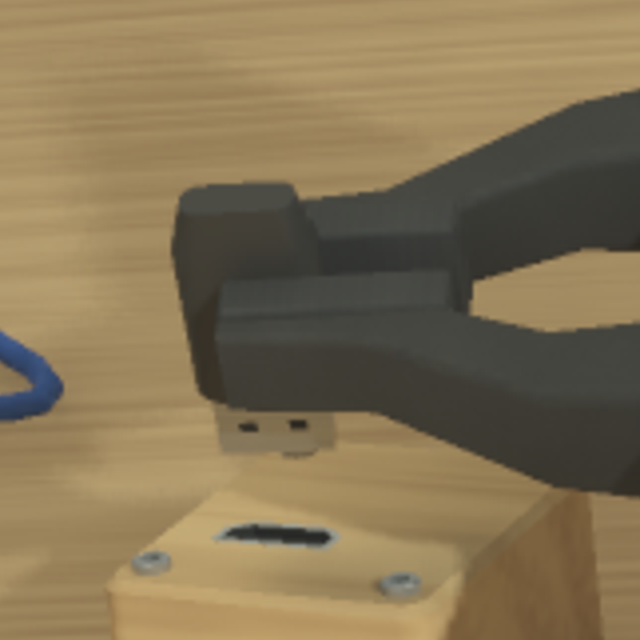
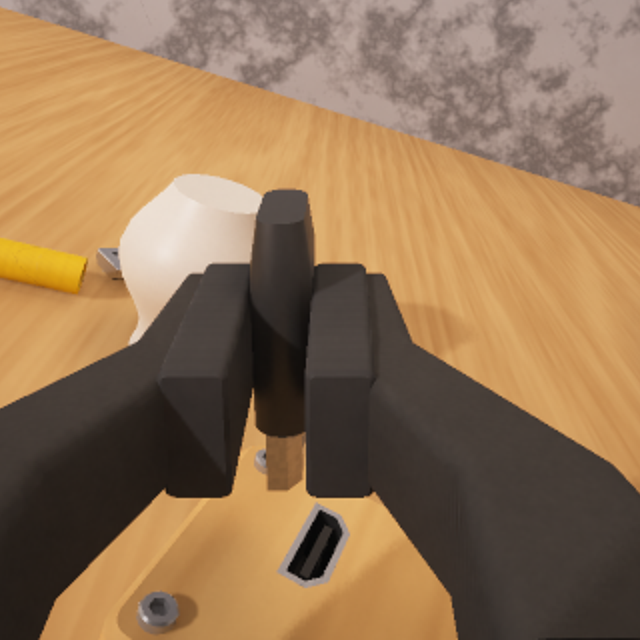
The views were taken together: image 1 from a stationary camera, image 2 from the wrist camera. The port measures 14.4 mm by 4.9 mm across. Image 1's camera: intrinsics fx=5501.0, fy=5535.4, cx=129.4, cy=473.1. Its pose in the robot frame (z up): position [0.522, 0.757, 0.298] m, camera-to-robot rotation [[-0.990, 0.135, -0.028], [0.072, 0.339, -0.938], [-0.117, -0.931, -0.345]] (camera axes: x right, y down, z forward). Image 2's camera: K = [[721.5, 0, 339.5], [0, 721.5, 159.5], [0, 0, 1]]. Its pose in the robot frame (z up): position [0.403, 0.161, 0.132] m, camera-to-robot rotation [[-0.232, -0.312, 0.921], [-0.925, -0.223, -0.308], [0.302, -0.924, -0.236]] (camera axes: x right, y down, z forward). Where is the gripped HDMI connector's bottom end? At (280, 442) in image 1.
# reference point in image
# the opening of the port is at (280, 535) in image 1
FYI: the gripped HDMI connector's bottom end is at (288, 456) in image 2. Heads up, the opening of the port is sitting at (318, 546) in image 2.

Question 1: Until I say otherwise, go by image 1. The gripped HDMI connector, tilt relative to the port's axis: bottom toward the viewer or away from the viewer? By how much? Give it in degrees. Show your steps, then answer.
If it were straight, the gripped HDMI connector would be seen about 70° from end-on
It's seen about 53° from end-on
Its top leans 70 - 53 = 17° toward the viewer, so its bottom points away from the viewer
=> away, 17 degrees

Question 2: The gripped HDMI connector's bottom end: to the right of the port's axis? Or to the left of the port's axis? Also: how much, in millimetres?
right, 1.4 mm

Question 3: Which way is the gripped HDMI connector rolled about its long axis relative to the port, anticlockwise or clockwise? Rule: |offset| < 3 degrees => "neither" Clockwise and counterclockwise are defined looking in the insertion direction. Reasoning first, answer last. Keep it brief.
Across its bottom, its midline runs from (224, 444) to (337, 439)
Matched to the port, that would run from (229, 433) to (332, 451)
So it's rolled about 19° anticlockwise
=> anticlockwise

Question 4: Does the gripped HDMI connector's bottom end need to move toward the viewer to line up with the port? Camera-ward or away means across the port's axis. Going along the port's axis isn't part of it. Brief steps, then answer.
Image 1: bottom at (280, 442), port at (280, 535)
Image 2: bottom at (288, 456), port at (318, 546)
Let g be the gap along the axis, d the offset away from image 1's camera, and s the offset to the right in image 1
s ≈ 1.4 mm
In image 1 it looks 11.2 mm out along the axis: 0.93 g + 0.36 d = 11.2
In image 2 it looks -8.1 mm across the axis (right is positive): 0.91 d + 0.41 s = -8.1
Solving: g = 15.7 mm, d = -9.5 mm
=> no
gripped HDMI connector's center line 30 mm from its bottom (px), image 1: (244, 243)
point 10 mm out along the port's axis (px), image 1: (271, 459)
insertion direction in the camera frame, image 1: [0.12, 0.93, 0.35]
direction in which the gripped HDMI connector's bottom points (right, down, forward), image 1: [0.16, 0.78, 0.61]
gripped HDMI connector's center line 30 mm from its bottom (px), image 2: (284, 254)
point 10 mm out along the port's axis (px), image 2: (338, 491)
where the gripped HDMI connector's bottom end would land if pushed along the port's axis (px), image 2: (257, 546)
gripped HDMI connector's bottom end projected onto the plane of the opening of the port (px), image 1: (294, 561)

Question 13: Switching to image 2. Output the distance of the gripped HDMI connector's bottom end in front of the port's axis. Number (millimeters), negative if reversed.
4.8

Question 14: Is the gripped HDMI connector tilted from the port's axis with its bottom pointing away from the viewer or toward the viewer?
away

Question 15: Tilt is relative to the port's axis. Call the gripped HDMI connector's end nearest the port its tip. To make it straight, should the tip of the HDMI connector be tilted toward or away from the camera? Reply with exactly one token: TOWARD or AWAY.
TOWARD
